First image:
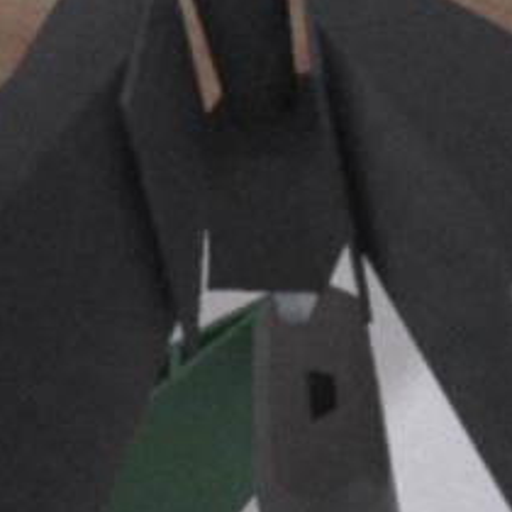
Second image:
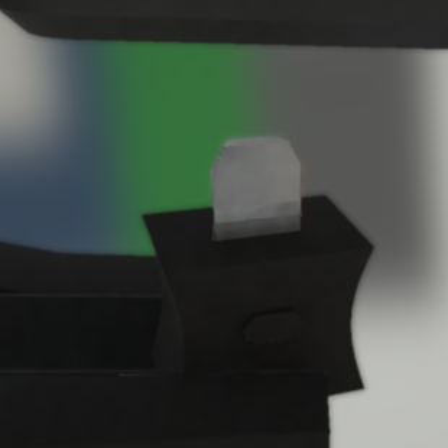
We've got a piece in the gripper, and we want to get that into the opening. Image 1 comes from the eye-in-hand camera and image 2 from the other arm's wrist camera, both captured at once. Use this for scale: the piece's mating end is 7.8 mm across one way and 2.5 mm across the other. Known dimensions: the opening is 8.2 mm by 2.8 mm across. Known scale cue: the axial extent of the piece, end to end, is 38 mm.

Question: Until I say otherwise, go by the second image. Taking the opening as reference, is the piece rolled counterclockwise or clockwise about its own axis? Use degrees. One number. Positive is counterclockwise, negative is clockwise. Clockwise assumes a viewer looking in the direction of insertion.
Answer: -18
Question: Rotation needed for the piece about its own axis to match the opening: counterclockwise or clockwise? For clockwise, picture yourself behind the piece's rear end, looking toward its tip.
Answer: Counterclockwise
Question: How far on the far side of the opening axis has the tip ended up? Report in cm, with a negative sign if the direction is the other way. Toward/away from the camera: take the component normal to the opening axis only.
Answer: -0.04
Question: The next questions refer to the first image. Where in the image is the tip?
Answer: (303, 308)
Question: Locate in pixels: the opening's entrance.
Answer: (321, 391)
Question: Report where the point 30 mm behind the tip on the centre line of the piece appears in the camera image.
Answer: (251, 46)
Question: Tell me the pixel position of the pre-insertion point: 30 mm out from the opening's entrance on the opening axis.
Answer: (268, 137)
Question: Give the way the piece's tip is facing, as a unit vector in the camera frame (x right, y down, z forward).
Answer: [0.18, 0.93, 0.32]
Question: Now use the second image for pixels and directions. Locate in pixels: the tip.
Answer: (254, 140)
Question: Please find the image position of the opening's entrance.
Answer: (228, 29)
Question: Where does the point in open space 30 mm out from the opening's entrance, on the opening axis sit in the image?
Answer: (236, 352)
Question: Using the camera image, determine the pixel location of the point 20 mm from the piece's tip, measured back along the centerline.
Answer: (255, 343)
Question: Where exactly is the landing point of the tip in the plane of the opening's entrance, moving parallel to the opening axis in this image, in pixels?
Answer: (252, 30)
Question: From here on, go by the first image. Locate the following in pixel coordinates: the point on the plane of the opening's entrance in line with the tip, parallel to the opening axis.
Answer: (318, 379)
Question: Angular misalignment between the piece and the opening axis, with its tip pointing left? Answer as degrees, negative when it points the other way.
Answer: 0
